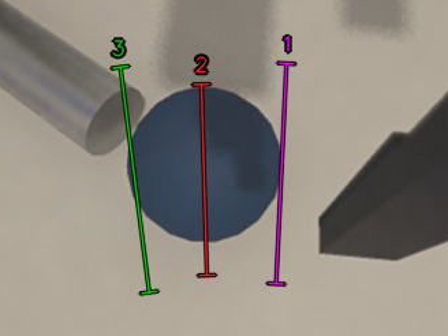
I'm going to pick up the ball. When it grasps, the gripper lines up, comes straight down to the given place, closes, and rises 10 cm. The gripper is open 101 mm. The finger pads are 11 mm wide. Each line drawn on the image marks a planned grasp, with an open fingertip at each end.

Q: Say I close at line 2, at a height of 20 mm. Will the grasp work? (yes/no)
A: yes
